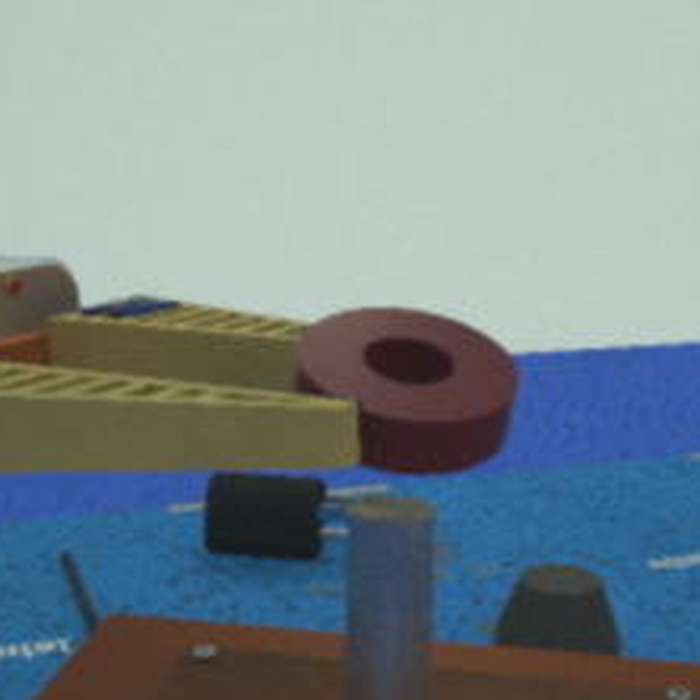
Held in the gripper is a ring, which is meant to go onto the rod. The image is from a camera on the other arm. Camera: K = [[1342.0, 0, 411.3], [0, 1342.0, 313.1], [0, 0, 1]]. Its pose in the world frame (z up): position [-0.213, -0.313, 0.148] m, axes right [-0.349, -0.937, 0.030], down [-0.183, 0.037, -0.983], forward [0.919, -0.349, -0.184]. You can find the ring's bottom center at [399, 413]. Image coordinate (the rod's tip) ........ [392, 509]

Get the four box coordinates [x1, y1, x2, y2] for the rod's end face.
[347, 495, 436, 524]
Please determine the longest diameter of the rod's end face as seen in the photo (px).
89
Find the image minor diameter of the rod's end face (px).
29
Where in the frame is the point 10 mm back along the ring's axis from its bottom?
[408, 364]
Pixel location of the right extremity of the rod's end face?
[436, 510]
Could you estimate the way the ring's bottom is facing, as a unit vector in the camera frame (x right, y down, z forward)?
[-0.14, 0.88, 0.46]
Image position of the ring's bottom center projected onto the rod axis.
[394, 419]
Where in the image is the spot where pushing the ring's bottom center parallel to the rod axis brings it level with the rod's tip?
[397, 500]
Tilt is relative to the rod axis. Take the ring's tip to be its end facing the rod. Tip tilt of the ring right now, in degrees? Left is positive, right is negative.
+6.6°
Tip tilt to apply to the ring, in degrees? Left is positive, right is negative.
-6.6°
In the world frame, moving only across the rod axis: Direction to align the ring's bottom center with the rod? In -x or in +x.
-x
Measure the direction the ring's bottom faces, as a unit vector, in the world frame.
[0.31, 0.01, -0.95]
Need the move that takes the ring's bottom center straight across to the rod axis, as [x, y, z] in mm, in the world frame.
[-4.1, 2.5, 0.0]
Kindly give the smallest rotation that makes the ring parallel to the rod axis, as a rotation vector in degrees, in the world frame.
[0, 18, 0]
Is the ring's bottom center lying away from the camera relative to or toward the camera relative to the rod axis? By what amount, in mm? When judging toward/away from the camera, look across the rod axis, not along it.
4.7 mm away
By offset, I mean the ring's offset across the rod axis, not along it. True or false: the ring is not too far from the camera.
False
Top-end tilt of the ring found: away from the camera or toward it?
The top end is tilted 17.1° toward the camera.
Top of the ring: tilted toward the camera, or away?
Toward
